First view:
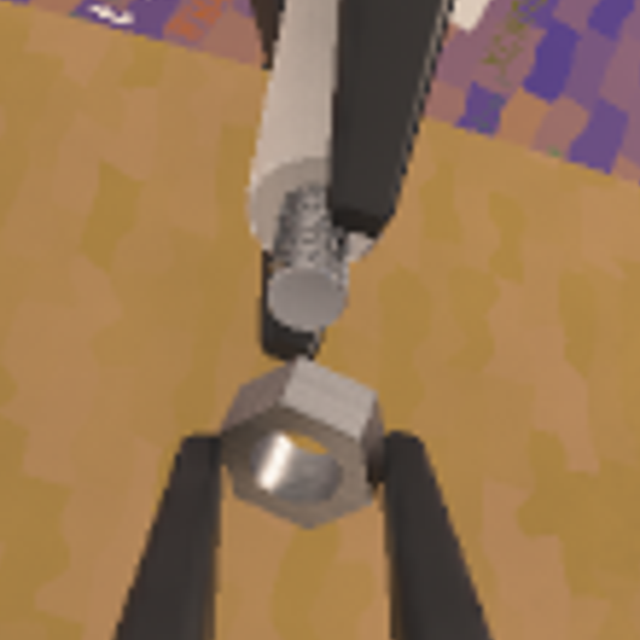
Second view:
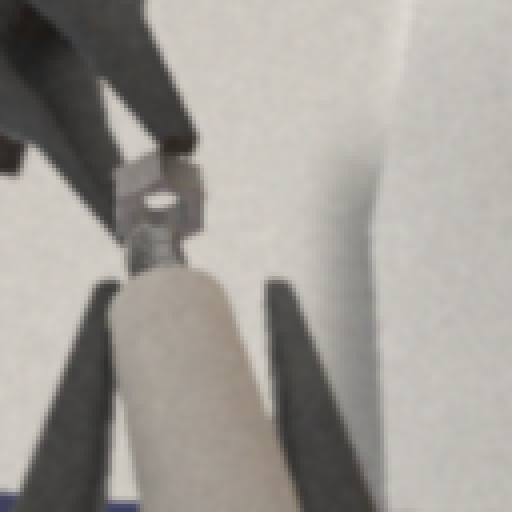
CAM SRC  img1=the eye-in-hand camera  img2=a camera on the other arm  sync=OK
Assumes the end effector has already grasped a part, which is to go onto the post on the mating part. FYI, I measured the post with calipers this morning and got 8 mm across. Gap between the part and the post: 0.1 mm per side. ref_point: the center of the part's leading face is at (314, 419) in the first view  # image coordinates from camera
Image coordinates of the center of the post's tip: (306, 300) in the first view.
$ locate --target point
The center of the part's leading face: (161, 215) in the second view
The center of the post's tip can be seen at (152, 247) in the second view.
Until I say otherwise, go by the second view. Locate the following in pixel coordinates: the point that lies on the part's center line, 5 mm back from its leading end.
(158, 194)
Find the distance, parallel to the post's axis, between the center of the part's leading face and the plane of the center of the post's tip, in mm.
12.9 mm
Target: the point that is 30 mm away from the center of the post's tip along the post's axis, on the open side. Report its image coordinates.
(127, 148)
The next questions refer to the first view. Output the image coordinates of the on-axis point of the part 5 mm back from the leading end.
(300, 455)
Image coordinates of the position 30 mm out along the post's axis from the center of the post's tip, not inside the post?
(279, 523)
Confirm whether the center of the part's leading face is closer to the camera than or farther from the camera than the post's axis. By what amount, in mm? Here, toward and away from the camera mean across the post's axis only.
farther, 3.6 mm
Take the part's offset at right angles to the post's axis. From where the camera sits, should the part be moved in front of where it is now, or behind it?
in front
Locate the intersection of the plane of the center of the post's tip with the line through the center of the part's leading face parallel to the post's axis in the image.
(323, 332)
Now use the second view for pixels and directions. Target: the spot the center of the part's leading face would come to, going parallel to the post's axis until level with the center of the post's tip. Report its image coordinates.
(174, 263)
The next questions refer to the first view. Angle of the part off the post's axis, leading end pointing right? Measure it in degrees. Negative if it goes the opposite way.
11
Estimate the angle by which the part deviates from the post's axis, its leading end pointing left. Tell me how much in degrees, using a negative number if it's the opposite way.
-11
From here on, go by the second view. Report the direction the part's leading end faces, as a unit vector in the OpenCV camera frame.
[0.11, 0.71, -0.70]
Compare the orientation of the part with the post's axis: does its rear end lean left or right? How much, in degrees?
right, 6 deg
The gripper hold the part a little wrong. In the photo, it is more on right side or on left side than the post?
Right side
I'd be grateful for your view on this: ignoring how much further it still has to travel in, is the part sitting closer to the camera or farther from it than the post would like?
farther
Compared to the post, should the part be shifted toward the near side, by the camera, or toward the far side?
Toward the near side, 3.4 mm.
